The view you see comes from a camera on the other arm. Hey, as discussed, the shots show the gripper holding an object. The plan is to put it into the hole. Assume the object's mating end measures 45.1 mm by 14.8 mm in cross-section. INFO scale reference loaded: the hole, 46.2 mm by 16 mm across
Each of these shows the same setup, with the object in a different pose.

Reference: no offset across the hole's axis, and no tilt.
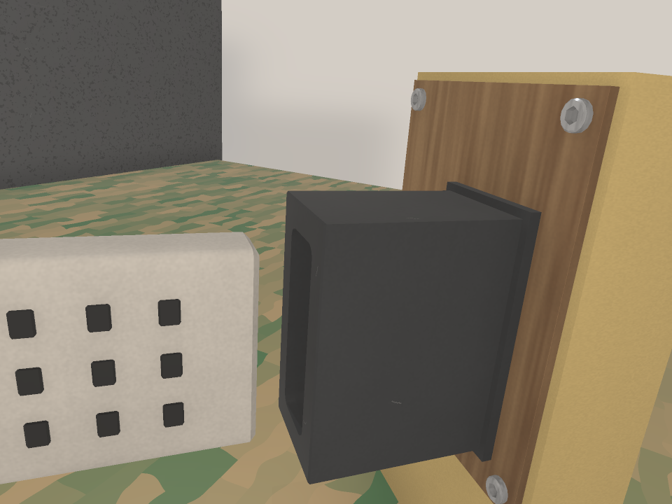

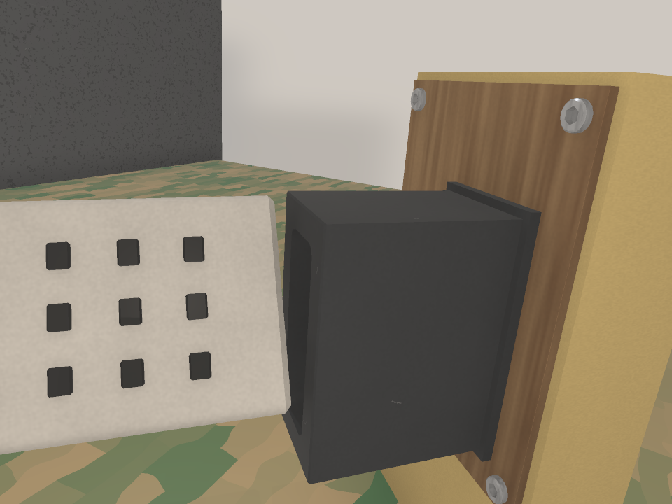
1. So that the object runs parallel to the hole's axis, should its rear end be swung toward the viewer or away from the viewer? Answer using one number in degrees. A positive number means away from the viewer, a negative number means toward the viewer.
-4
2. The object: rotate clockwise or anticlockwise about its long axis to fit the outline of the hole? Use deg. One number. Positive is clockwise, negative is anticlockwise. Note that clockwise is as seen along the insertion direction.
+29
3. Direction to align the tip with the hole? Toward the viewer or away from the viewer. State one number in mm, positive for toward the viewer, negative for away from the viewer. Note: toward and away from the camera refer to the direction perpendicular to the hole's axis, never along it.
-4

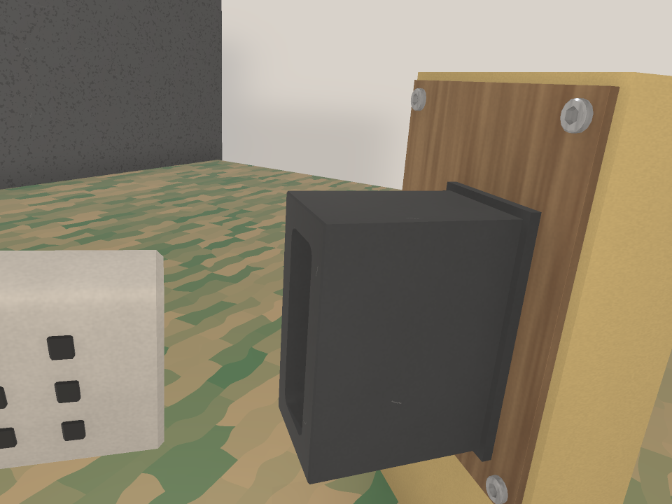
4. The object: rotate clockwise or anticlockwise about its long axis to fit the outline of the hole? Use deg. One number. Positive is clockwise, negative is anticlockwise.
-15
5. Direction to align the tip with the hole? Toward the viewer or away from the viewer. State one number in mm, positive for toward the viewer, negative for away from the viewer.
+2

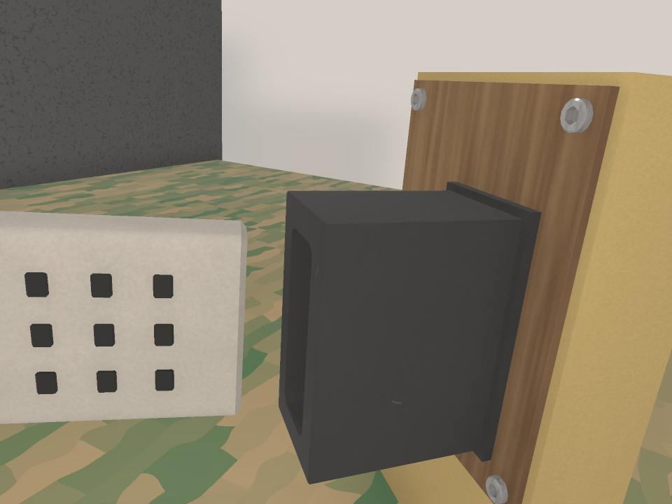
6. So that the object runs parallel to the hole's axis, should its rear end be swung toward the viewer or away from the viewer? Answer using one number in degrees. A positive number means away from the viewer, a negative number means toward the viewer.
-7
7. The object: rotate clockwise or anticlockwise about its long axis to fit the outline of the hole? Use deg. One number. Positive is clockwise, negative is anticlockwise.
0
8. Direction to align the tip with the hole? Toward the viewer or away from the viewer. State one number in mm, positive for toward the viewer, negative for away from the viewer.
+9
